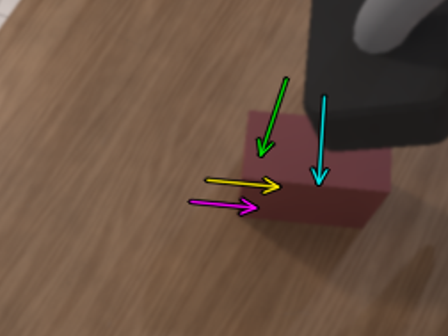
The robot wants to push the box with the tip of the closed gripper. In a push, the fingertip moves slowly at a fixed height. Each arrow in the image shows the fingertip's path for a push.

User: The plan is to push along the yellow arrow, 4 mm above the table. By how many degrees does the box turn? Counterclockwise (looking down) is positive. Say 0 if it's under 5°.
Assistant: 0
